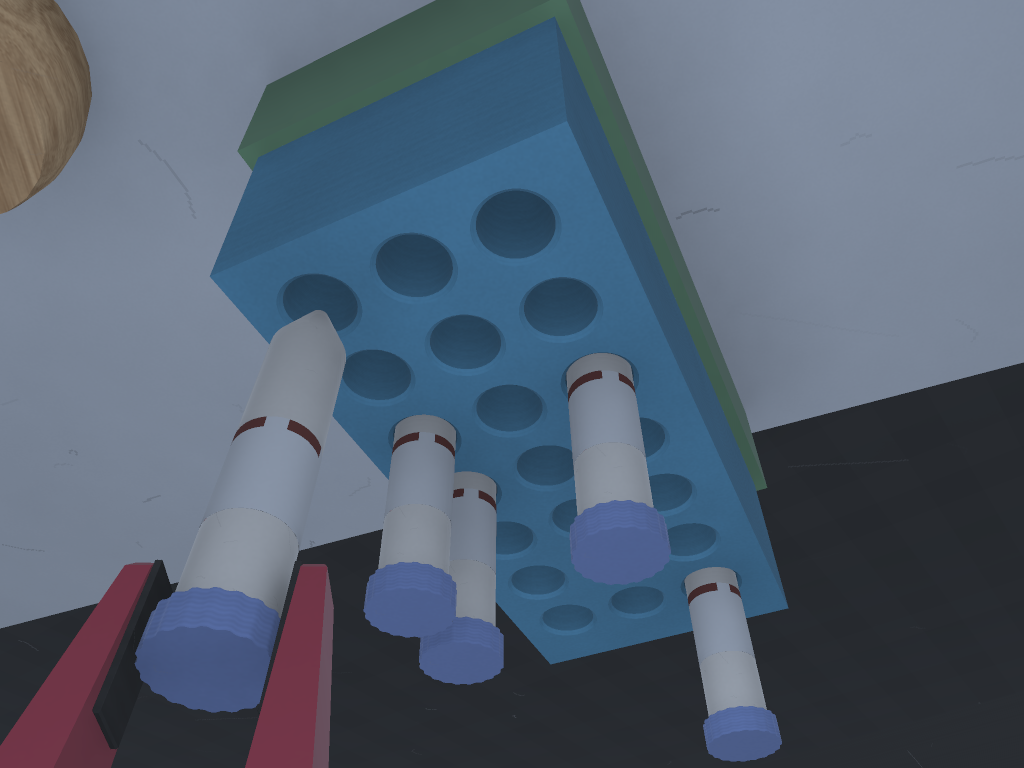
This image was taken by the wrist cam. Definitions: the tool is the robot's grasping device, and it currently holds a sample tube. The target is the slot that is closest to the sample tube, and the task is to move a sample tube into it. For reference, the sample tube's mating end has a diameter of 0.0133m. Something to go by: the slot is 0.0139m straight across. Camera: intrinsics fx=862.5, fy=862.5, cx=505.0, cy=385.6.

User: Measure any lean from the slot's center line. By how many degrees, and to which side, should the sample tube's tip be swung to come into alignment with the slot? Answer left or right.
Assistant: 2 degrees, left

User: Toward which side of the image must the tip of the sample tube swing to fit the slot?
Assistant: Left

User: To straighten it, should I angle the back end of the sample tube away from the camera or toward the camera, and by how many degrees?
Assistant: Away from the camera, 7 degrees

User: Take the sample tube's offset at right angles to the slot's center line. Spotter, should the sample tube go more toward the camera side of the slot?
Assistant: Yes

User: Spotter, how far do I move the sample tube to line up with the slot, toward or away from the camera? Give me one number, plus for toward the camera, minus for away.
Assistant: +0.9 mm
